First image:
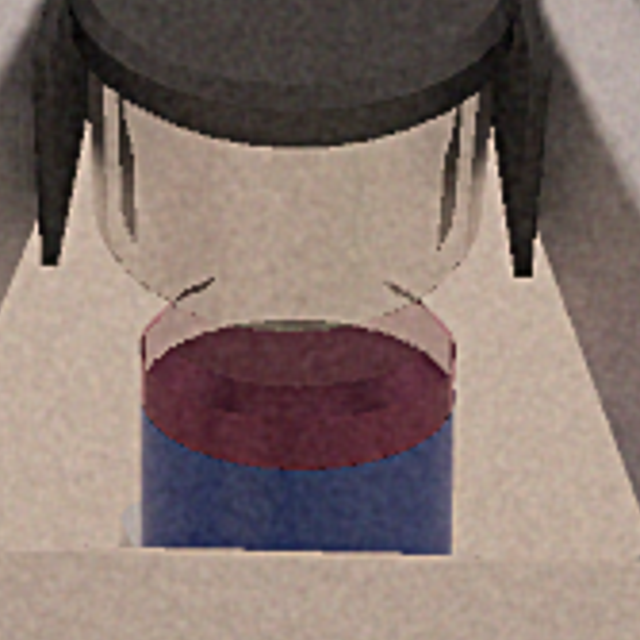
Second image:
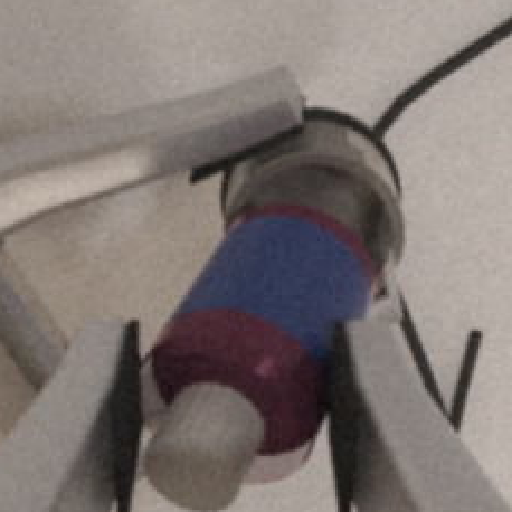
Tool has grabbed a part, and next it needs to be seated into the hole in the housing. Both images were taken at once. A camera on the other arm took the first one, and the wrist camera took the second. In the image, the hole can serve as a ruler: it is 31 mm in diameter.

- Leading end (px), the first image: (297, 321)
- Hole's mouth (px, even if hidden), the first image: (288, 190)
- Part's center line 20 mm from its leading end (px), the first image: (295, 521)
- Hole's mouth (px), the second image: (314, 238)
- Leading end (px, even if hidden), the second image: (299, 267)
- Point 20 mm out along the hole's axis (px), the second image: (318, 283)
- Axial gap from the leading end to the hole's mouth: 13.1 mm
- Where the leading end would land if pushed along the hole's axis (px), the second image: (297, 239)
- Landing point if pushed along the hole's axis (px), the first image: (300, 212)
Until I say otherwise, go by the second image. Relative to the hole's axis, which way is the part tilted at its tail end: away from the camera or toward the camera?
Away
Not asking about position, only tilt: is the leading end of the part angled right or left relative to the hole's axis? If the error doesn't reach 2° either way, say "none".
Right
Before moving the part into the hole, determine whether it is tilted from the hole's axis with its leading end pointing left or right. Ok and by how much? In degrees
Right, 18°
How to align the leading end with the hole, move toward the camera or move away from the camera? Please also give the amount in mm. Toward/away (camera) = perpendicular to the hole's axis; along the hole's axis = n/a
0.0 mm
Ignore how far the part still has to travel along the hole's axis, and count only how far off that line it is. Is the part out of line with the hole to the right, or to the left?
left
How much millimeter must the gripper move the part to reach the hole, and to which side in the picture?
3.2 mm to the right
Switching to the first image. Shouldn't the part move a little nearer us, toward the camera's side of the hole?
No
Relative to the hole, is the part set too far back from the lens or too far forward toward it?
Too far forward toward the lens, 3.0 mm.
